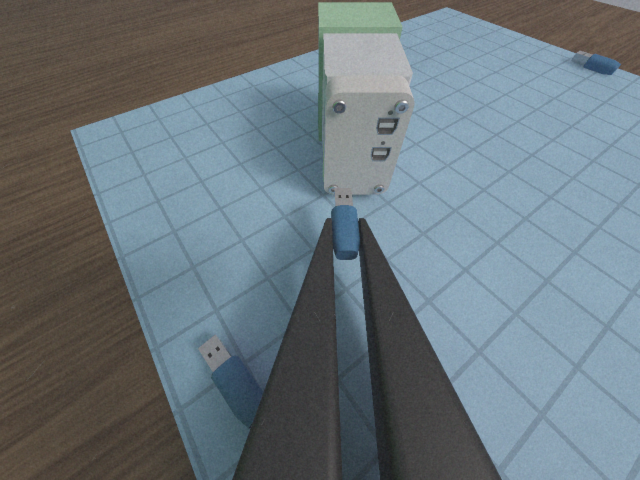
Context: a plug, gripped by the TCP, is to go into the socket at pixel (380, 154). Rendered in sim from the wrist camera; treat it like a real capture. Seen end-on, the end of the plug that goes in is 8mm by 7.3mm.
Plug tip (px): [342, 193]
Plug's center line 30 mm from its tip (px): [346, 244]
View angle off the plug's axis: 47 deg
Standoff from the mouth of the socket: 17 mm
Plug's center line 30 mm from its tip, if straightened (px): [346, 245]
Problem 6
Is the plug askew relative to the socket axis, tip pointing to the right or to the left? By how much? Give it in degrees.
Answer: 0 deg
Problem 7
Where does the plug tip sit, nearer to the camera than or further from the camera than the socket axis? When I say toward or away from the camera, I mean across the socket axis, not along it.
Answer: Further
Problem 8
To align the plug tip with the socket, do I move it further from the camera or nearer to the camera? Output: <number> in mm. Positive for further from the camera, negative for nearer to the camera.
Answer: -5
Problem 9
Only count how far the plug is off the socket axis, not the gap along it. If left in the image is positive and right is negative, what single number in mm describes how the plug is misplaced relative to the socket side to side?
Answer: +21 mm
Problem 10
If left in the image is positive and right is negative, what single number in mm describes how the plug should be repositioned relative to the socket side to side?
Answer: -21 mm
